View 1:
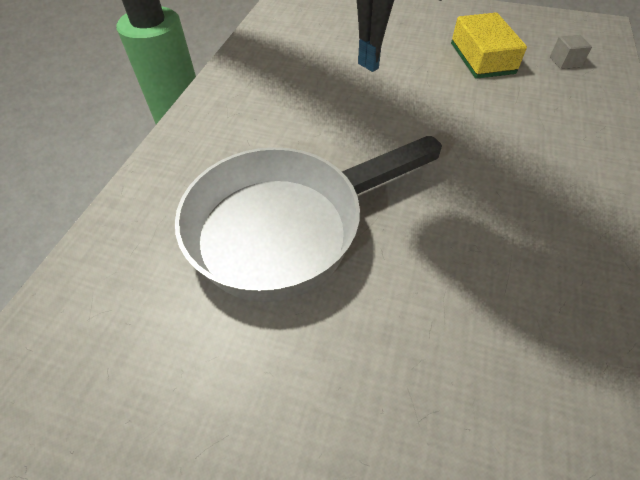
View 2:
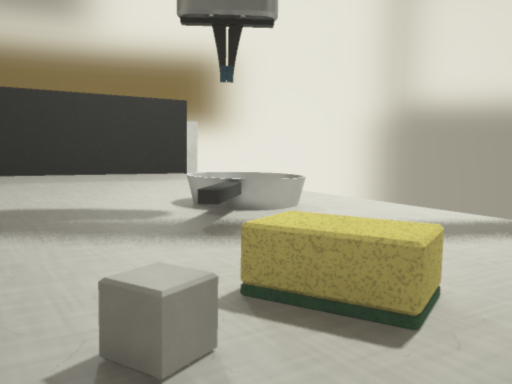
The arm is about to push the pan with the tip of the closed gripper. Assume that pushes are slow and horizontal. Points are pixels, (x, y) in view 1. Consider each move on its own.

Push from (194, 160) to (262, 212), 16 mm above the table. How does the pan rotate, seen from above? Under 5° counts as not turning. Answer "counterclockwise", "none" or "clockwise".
none

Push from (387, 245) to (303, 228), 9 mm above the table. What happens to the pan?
It slides along with almost no turn.

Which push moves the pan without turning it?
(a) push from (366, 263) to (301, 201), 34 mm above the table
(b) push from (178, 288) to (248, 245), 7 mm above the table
(b)

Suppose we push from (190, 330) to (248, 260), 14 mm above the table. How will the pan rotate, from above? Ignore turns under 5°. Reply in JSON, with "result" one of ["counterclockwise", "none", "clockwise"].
{"result": "none"}

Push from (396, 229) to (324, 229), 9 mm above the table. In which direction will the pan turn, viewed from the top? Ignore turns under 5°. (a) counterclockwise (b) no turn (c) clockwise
b

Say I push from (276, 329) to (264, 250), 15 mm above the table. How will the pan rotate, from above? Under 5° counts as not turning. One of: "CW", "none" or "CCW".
CW

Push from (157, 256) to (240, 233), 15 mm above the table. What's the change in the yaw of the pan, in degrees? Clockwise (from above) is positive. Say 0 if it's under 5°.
0
